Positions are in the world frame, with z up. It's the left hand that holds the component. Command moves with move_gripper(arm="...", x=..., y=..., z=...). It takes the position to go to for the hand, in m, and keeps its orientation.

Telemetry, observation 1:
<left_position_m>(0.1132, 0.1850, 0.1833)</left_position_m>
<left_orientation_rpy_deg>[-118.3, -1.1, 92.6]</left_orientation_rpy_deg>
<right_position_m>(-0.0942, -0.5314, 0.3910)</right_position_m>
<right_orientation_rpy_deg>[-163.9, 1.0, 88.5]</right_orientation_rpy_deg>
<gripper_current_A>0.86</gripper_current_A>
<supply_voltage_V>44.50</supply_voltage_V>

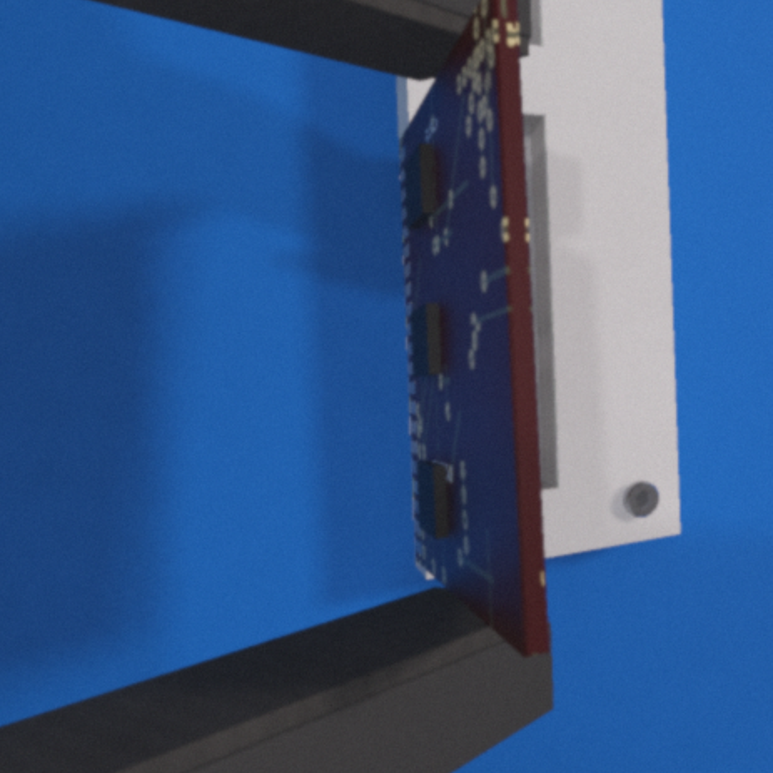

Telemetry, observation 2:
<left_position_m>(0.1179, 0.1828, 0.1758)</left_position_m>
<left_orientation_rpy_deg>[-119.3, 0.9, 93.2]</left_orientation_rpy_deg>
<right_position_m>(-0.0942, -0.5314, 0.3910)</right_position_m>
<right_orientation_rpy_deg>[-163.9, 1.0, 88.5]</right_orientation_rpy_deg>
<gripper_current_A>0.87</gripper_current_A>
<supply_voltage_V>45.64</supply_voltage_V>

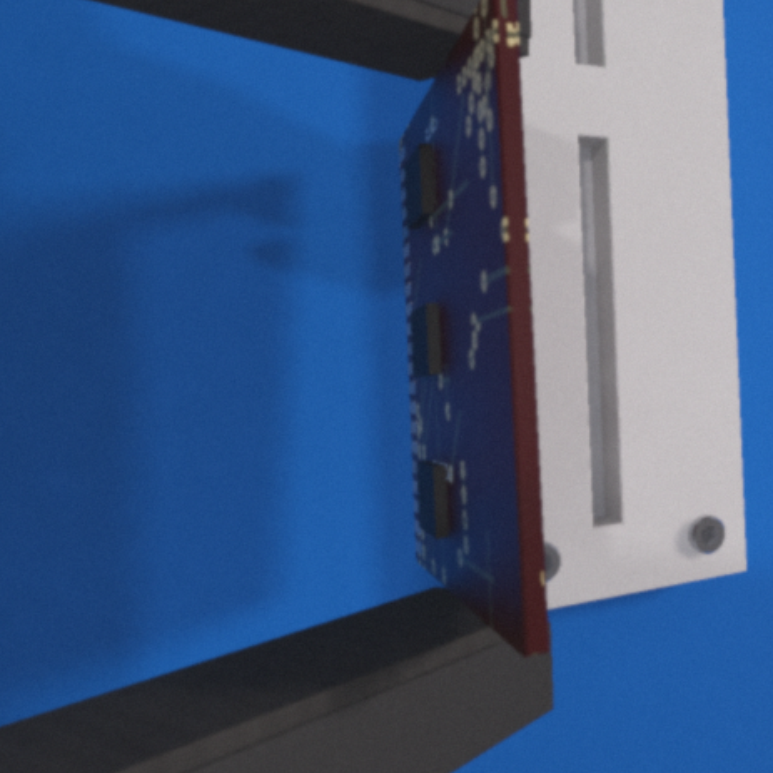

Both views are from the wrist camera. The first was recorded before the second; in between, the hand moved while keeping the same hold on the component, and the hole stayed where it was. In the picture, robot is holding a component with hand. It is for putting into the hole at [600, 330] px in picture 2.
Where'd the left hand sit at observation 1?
(0.1132, 0.1850, 0.1833)
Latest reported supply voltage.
45.64 V
